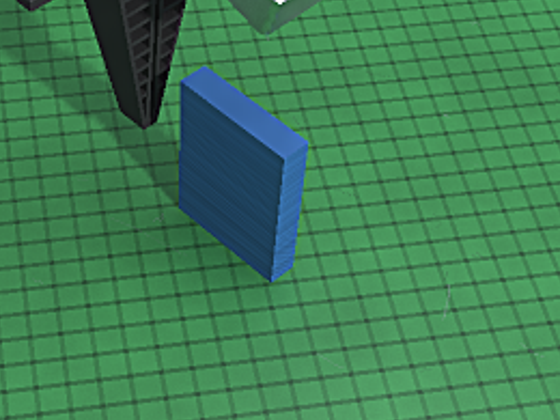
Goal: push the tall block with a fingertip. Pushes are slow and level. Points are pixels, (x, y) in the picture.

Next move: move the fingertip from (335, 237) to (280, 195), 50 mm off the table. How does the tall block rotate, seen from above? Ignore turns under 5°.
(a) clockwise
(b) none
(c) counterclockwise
b
